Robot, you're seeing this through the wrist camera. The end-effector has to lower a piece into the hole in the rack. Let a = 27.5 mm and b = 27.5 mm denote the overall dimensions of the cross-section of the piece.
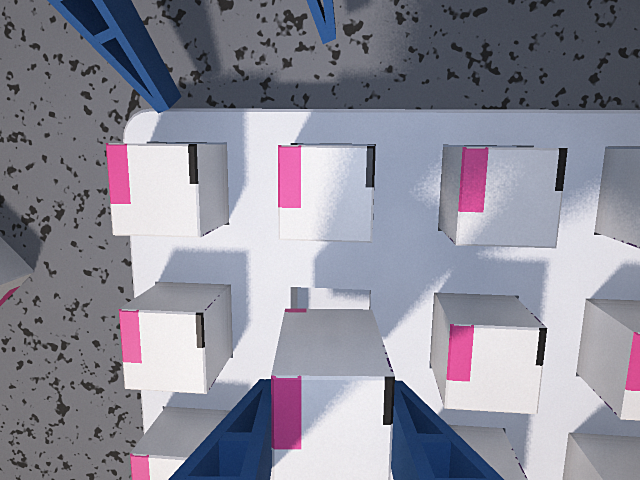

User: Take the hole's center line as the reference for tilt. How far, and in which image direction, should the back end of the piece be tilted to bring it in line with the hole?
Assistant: 5° to the left
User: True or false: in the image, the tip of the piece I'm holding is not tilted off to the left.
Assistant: False
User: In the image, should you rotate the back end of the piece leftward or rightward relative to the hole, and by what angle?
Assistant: Leftward, 5°
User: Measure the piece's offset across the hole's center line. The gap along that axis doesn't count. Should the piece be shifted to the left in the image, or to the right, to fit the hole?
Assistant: It should be shifted to the left.
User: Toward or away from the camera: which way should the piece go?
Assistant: Away from the camera
